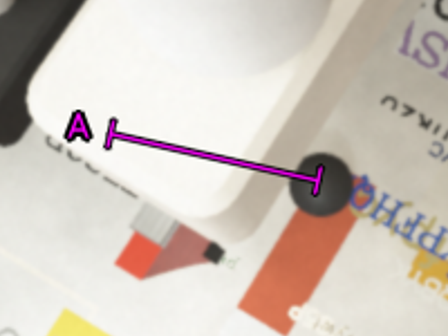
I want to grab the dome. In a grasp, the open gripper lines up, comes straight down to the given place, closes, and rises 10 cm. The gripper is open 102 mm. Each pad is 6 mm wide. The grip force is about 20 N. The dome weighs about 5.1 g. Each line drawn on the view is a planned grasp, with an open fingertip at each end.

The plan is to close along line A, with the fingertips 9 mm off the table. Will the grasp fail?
Yes
